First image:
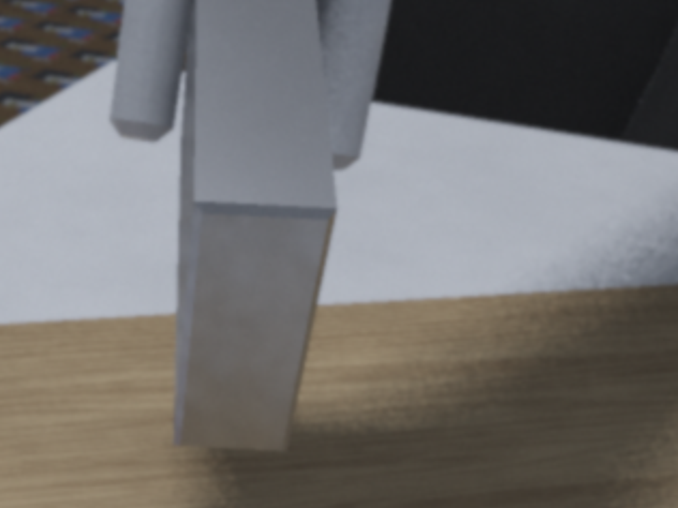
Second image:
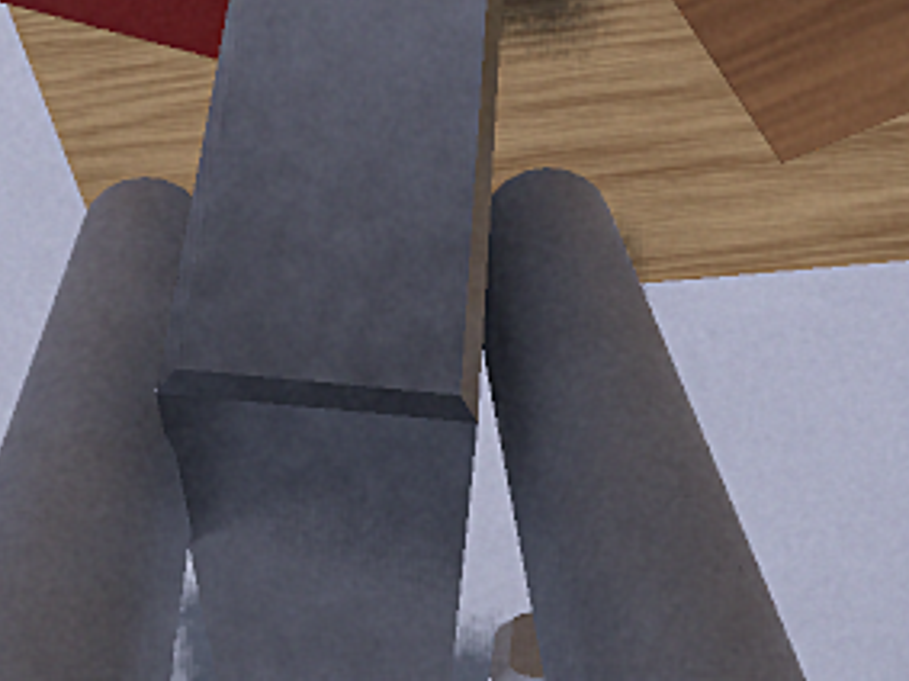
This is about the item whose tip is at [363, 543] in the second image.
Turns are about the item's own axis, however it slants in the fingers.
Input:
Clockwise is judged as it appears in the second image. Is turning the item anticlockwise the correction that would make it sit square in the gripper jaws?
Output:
Yes
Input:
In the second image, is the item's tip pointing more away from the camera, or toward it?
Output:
Away
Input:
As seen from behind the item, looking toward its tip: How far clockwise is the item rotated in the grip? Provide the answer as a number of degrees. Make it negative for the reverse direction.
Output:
7
